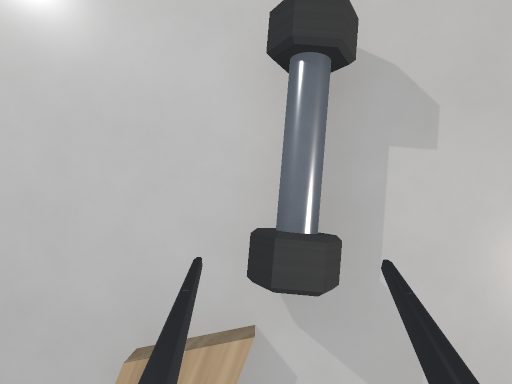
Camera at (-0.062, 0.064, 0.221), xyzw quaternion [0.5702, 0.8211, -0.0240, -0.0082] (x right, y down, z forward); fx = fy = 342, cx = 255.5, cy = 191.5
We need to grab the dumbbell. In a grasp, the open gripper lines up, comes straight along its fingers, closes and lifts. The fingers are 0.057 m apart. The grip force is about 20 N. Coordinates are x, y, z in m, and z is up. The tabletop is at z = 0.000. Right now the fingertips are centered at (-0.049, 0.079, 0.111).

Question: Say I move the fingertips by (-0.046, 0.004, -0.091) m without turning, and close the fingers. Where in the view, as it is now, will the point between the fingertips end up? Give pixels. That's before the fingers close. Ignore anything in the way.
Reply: (311, 167)

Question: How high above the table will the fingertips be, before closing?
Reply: 0.020 m

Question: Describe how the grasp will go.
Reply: It's held firmly, and lifts cleanly.

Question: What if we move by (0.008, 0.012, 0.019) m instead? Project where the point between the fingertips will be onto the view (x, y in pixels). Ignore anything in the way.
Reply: (332, 319)

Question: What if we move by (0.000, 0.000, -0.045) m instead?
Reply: (282, 247)

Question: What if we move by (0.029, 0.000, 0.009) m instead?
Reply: (259, 362)

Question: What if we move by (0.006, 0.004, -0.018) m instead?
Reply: (290, 275)
